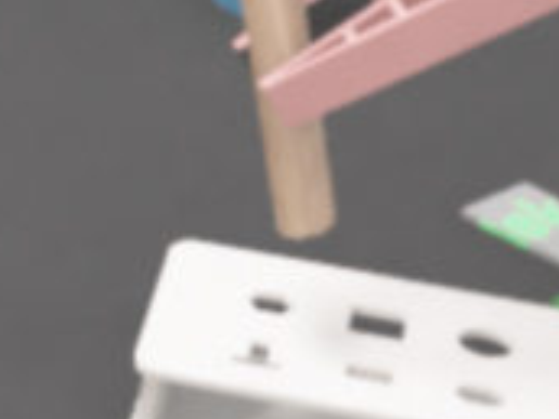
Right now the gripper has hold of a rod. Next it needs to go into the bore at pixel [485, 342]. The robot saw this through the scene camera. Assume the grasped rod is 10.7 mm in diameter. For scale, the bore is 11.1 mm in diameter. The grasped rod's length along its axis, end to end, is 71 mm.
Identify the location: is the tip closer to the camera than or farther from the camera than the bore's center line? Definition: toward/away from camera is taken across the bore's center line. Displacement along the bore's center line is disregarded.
closer
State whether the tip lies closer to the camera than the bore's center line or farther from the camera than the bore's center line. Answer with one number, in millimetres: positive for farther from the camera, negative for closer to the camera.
-15.7
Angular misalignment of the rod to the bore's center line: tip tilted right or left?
right
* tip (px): (307, 228)
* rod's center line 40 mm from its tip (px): (275, 17)
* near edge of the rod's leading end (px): (304, 237)
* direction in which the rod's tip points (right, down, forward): [0.20, 0.84, 0.50]
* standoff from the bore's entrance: 24.4 mm
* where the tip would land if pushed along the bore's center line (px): (285, 342)
